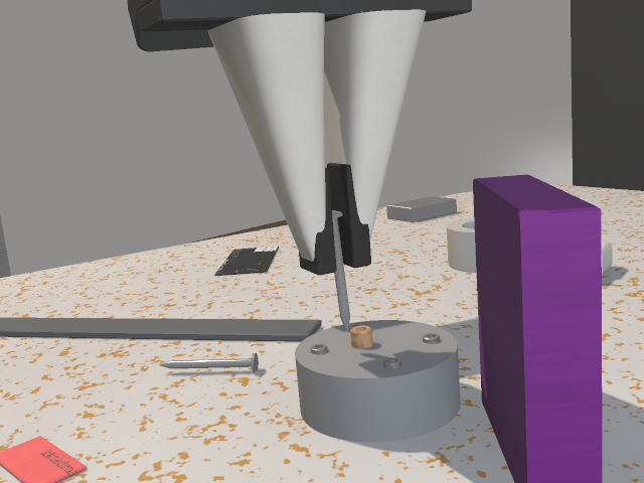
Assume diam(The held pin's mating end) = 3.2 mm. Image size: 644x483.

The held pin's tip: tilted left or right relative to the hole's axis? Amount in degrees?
right, 3 deg
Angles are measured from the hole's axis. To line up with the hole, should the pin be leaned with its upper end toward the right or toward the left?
Its upper end should be leaned toward the right.
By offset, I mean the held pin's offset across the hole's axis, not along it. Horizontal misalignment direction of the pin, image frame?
left
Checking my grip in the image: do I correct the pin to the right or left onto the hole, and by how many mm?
Right, 4 mm
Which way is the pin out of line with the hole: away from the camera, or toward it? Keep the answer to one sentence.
It is out of line toward the camera.
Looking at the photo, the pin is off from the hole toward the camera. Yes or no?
Yes
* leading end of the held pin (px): (347, 331)
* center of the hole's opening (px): (361, 328)
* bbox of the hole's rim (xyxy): [355, 326, 366, 330]
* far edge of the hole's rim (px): (360, 326)
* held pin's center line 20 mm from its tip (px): (339, 270)
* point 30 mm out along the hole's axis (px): (353, 236)
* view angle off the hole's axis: 71 deg
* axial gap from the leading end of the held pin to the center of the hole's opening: 0.001 m
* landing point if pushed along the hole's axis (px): (347, 334)
